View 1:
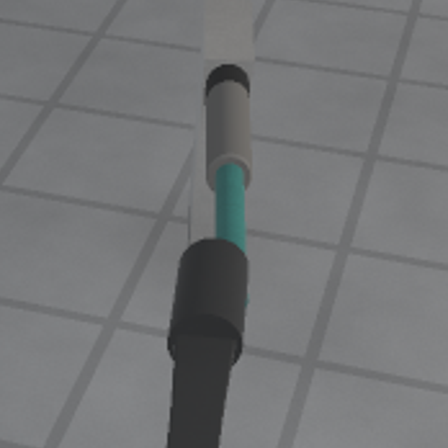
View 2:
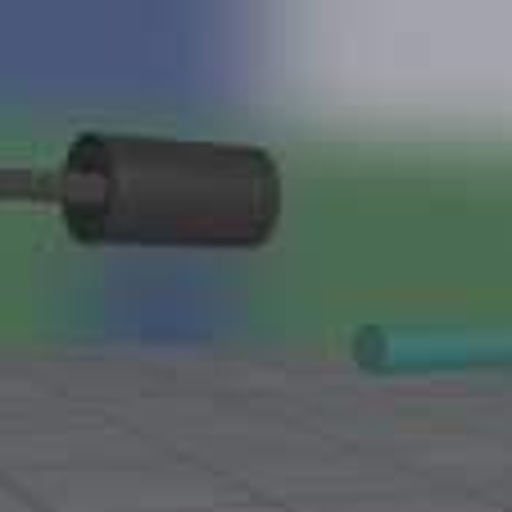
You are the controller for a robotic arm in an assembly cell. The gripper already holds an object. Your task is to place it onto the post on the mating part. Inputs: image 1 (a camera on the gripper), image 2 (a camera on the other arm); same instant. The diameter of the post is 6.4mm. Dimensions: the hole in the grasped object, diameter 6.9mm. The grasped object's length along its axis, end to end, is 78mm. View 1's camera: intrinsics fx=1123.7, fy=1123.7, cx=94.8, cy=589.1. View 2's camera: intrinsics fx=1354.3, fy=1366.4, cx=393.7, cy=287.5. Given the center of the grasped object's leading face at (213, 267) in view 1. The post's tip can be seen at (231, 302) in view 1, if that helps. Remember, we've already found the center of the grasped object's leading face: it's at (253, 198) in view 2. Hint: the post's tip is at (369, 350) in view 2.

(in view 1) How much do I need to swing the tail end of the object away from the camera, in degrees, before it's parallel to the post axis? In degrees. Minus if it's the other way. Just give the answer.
+1
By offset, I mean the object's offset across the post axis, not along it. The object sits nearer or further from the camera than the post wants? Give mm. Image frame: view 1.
Nearer, 18.7 mm.
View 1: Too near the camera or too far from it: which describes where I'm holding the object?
Too near the camera.
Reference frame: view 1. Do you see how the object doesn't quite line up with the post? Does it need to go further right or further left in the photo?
It needs to go further right.
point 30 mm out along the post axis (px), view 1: (233, 403)
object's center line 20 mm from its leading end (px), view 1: (205, 337)
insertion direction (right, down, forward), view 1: [0.07, -0.77, 0.64]
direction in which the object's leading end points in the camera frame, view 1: [0.13, -0.76, 0.64]
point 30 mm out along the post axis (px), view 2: (170, 360)
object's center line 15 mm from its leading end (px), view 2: (142, 191)
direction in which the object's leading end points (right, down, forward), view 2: [0.77, 0.01, 0.64]
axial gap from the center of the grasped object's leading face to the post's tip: 15.6 mm
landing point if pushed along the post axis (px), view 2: (350, 202)
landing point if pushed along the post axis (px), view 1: (213, 218)
